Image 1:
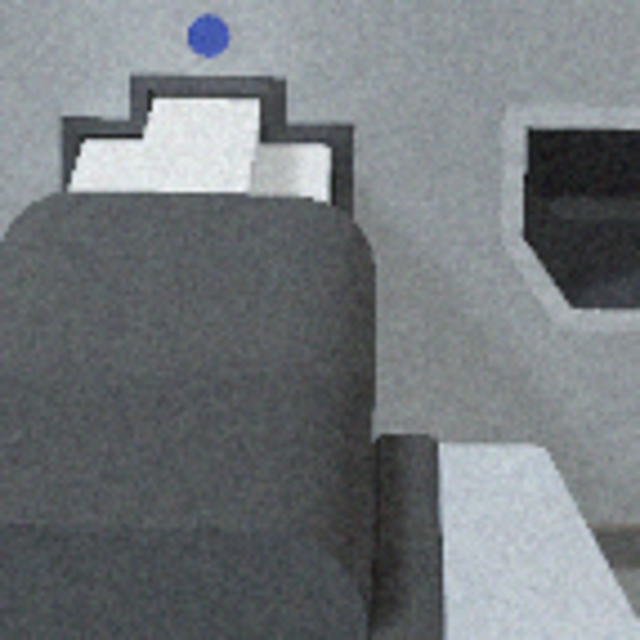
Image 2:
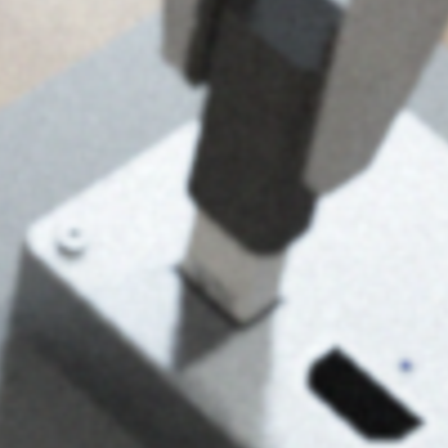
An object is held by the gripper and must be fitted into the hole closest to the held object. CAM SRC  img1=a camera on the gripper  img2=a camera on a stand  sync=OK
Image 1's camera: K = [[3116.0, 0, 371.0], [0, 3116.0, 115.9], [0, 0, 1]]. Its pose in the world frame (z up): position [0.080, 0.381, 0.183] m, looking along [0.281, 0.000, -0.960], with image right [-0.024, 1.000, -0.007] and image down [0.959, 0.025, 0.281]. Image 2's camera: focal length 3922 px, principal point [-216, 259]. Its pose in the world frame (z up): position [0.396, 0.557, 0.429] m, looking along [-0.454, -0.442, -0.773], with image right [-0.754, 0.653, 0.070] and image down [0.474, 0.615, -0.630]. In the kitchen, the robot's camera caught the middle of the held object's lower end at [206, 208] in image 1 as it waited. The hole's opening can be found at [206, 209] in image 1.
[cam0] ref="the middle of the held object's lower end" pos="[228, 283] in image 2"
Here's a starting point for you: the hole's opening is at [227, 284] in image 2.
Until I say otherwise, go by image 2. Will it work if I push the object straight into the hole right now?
Yes. It's lined up and straight, so guide it straight in.
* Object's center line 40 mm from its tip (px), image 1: [142, 554]
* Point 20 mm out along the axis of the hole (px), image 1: [179, 358]
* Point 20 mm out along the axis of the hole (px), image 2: [253, 184]
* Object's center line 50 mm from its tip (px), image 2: [296, 19]
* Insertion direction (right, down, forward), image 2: [-0.07, 0.63, 0.77]
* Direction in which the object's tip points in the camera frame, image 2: [-0.07, 0.63, 0.77]
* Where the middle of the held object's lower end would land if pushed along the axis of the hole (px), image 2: [228, 284]
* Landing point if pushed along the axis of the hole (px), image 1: [207, 207]
